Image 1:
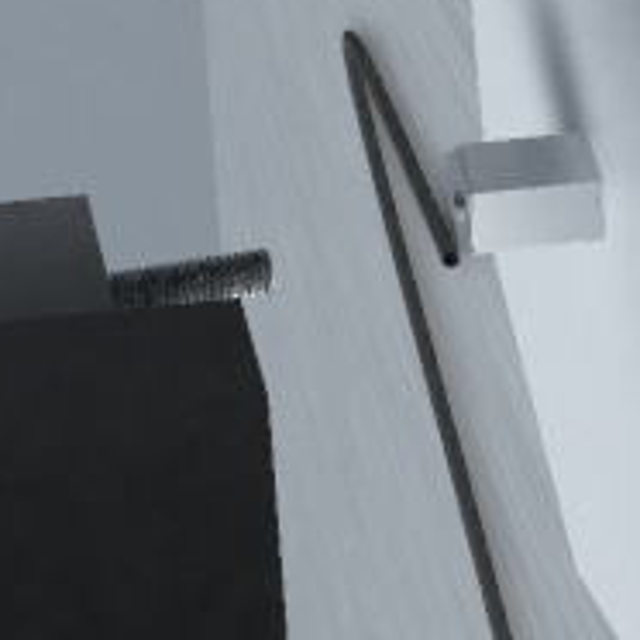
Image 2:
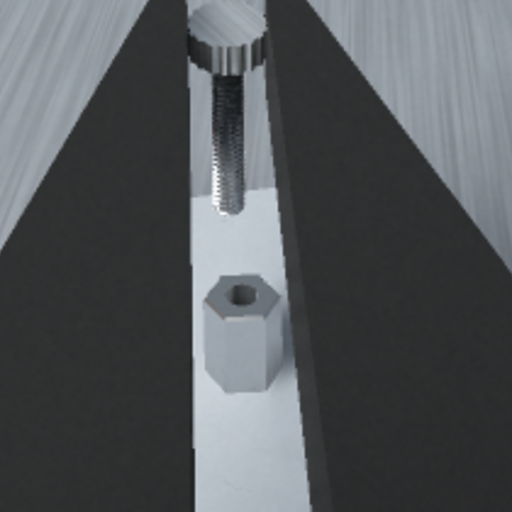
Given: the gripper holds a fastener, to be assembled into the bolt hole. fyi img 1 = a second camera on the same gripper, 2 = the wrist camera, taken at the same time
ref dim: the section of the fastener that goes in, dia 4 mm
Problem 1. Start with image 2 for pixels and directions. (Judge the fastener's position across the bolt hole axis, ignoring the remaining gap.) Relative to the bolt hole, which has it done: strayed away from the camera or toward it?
toward
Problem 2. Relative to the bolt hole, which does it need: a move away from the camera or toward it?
away
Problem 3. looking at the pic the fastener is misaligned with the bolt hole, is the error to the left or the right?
to the left
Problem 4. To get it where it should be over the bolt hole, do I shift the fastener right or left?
right
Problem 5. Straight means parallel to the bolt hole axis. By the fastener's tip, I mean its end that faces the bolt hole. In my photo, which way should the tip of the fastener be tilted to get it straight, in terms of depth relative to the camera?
Toward the camera
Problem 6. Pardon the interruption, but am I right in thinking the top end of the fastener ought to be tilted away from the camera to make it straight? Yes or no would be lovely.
Yes
